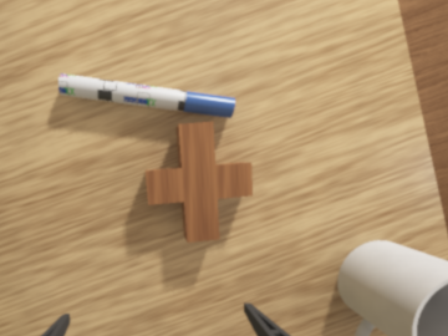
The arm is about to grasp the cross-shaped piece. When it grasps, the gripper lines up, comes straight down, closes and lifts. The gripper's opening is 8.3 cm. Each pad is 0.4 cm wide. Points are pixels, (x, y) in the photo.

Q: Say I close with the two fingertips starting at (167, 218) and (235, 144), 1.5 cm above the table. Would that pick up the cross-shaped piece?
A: Yes
